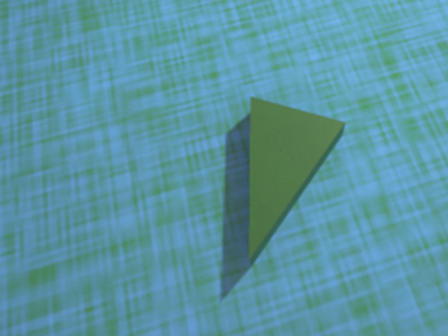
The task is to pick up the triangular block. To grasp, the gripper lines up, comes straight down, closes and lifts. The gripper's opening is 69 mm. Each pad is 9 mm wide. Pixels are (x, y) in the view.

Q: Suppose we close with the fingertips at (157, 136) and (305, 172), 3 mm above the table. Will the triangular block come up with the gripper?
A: No.
